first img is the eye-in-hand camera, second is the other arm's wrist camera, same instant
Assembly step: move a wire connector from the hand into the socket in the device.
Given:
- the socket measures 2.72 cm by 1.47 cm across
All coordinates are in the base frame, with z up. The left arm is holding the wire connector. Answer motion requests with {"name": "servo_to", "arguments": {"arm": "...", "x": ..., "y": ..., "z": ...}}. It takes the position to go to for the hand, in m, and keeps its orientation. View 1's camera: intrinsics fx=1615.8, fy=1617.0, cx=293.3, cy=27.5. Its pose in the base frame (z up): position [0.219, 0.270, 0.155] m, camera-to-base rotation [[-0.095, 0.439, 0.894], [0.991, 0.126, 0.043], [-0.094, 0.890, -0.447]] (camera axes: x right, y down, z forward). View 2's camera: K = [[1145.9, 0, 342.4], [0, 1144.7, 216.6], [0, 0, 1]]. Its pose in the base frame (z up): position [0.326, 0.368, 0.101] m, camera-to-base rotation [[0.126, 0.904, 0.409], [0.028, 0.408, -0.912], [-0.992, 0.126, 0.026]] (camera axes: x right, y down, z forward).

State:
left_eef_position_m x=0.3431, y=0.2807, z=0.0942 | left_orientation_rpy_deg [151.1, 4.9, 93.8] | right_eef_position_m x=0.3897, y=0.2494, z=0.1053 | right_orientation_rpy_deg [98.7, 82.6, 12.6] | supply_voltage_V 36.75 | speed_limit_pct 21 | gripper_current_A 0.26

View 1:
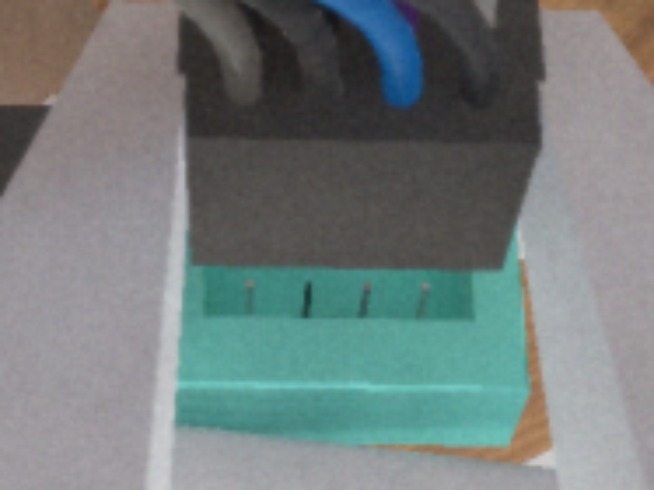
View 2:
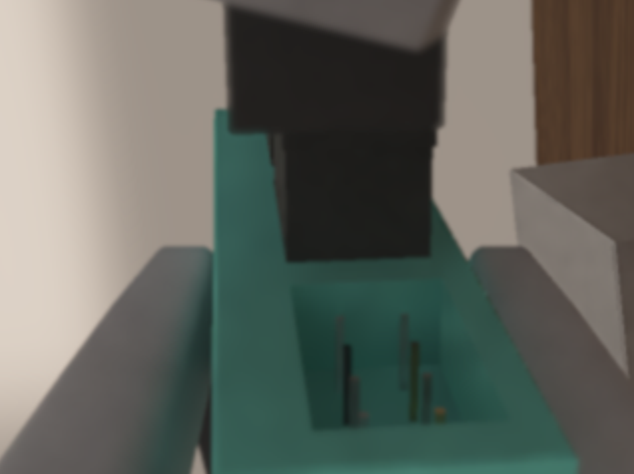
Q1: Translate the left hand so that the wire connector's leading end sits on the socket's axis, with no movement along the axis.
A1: {"name": "servo_to", "arguments": {"arm": "left", "x": 0.3438, "y": 0.2809, "z": 0.0888}}

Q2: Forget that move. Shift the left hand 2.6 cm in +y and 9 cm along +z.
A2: {"name": "servo_to", "arguments": {"arm": "left", "x": 0.3431, "y": 0.3067, "z": 0.1842}}
